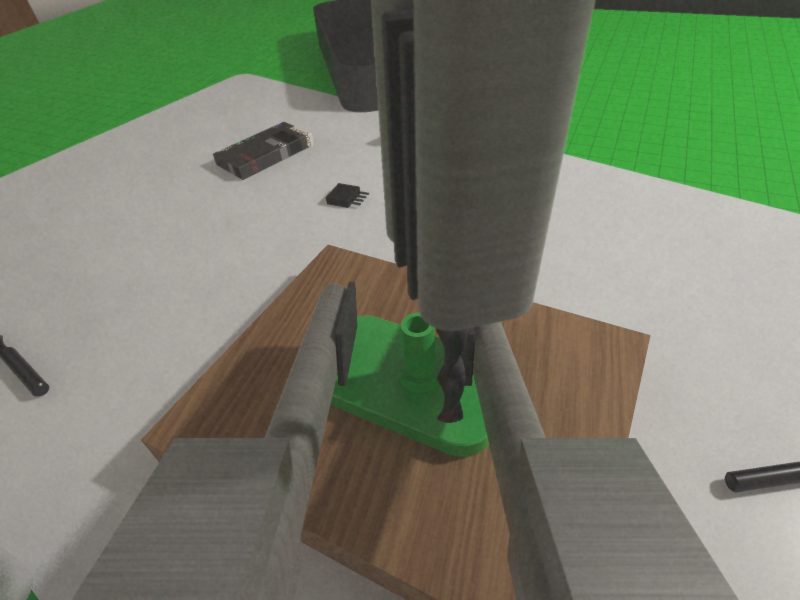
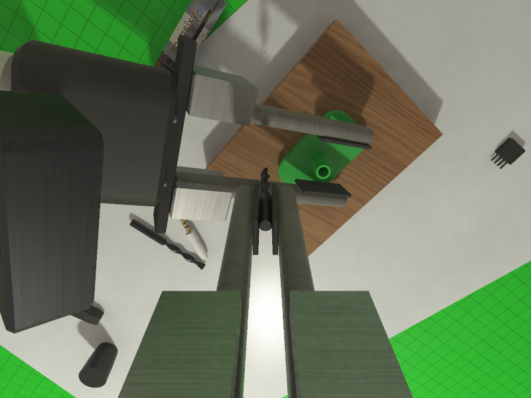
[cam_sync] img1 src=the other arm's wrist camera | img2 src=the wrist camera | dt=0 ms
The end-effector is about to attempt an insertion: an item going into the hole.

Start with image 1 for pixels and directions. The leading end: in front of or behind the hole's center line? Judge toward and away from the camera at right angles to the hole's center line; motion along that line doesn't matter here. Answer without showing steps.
in front
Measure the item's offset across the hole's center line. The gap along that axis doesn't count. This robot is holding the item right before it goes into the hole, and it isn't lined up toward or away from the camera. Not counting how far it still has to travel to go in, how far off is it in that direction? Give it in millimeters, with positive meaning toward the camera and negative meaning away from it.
+35.7 mm
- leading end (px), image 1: [450, 417]
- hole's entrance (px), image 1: [417, 324]
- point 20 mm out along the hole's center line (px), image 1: [414, 270]
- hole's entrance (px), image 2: [323, 172]
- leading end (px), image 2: [265, 171]
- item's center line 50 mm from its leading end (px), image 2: [265, 205]
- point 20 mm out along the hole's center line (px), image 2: [328, 182]
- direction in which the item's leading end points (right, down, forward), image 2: [0.00, -0.39, 0.92]
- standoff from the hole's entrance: 7.9 mm
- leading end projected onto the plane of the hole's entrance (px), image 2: [265, 167]
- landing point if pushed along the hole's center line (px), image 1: [450, 436]
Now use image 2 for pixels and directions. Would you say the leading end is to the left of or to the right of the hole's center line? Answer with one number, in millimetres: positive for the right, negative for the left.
-34.2
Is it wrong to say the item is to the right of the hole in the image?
Yes
